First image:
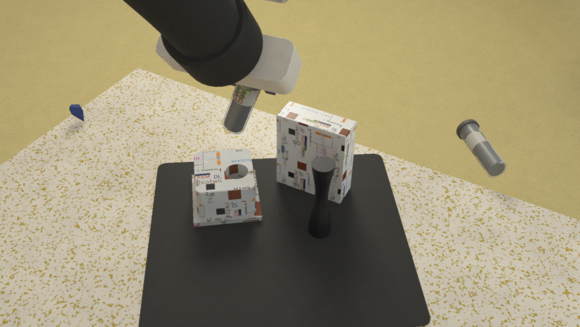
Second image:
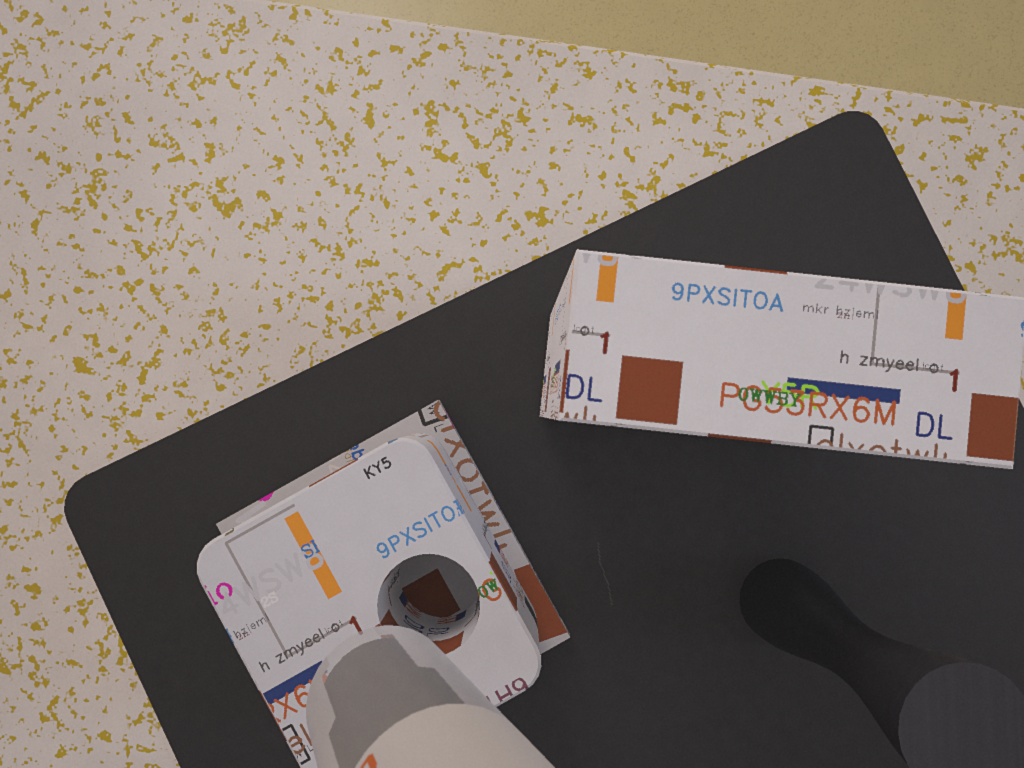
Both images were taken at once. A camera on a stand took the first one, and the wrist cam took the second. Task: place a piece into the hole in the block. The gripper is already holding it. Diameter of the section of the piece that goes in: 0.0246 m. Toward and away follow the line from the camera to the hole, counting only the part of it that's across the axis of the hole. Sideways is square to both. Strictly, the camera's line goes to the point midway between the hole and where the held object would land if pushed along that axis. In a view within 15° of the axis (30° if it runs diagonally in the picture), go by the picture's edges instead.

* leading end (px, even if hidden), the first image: (233, 126)
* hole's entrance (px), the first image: (236, 171)
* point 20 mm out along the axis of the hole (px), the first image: (235, 157)
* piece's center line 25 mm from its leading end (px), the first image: (239, 109)
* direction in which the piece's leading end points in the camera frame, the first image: [-0.33, 0.66, 0.68]
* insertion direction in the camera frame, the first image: [-0.01, 0.76, 0.65]
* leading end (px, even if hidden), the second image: (381, 699)
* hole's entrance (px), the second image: (428, 605)
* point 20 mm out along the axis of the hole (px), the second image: (418, 628)
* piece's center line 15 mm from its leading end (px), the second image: (399, 731)
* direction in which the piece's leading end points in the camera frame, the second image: [-0.34, 0.06, 0.94]
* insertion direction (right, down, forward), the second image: [0.00, 0.03, 1.00]
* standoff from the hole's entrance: 62.1 mm
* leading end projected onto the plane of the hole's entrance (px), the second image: (424, 605)
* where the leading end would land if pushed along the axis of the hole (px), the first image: (235, 171)

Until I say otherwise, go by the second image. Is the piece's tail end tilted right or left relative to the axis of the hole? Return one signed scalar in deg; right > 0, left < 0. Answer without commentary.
17

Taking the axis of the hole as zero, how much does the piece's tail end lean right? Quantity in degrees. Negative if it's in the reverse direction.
17

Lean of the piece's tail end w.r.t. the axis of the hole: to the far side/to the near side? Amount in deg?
10° to the near side

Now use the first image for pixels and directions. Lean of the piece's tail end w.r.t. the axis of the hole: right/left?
right

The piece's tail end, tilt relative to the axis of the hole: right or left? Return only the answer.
right

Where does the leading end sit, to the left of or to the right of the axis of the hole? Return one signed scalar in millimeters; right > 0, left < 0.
-1.0

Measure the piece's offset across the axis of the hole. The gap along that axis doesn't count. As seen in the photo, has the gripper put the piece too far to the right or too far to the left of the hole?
It has put it too far to the left.
